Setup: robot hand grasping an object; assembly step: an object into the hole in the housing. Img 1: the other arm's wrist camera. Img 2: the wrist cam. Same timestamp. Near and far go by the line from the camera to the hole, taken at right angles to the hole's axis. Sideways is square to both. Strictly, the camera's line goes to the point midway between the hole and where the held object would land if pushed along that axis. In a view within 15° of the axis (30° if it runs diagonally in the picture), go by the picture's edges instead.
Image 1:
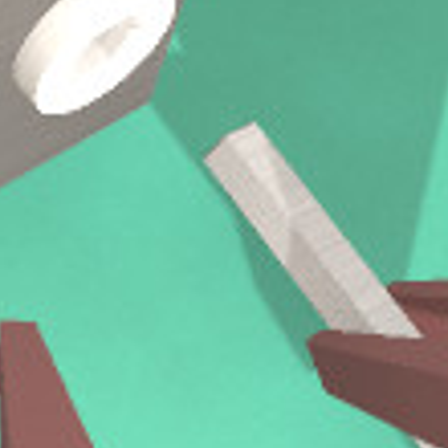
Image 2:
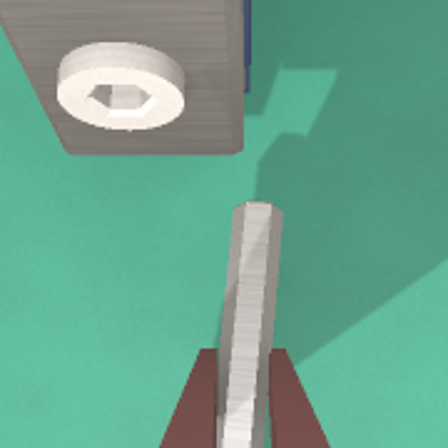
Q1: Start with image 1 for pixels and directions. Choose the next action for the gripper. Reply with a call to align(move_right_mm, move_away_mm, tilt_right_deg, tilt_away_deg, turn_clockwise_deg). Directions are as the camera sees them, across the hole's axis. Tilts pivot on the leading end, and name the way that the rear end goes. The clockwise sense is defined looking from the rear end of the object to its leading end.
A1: align(-3.5, -34.1, 5, 1, -1)
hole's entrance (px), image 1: (105, 52)
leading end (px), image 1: (230, 142)
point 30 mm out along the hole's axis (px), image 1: (289, 256)
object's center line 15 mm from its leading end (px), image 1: (302, 237)
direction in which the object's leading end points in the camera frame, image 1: [-0.49, -0.77, 0.40]
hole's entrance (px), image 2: (120, 100)
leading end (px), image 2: (258, 207)
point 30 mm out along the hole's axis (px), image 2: (109, 294)
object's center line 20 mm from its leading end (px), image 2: (248, 317)
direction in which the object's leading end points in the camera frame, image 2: [0.10, -0.97, 0.23]
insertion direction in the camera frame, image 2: [0.03, -0.96, 0.26]
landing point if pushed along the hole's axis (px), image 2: (259, 175)
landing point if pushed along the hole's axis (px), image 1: (197, 107)
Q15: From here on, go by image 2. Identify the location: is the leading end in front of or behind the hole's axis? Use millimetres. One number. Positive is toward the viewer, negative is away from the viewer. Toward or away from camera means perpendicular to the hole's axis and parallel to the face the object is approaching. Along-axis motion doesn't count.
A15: -25.5
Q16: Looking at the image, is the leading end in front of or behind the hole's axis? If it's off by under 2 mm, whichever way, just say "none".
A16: behind
